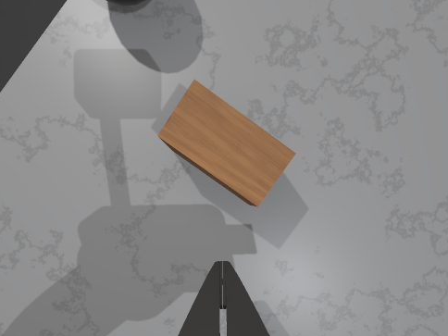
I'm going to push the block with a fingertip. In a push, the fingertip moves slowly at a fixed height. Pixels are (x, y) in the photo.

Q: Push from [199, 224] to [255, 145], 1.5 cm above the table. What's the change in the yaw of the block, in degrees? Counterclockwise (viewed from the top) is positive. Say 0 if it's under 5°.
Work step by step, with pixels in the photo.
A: In the photo, it goes mostly up.
The center of mass is at [226, 152].
The push's line passes right of the center of mass.
Pushing up, right of the center of mass, turns it counterclockwise.
Answer: 48
